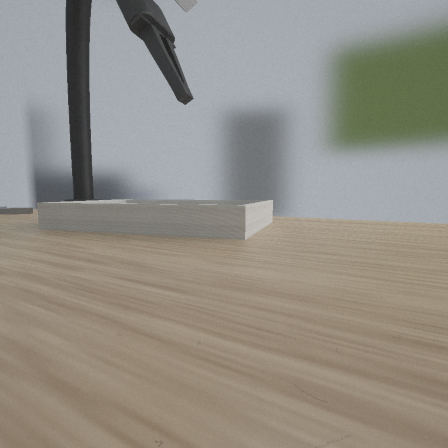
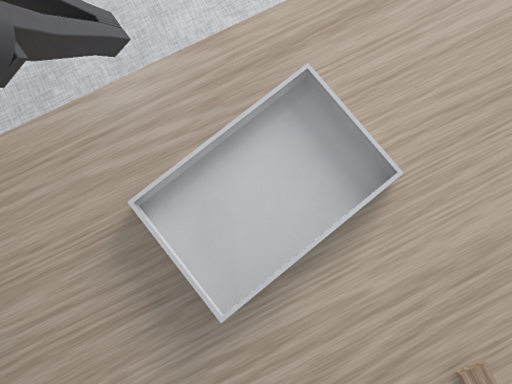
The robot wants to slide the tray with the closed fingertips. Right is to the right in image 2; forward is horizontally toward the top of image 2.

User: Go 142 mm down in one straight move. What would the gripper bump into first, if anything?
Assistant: Nothing
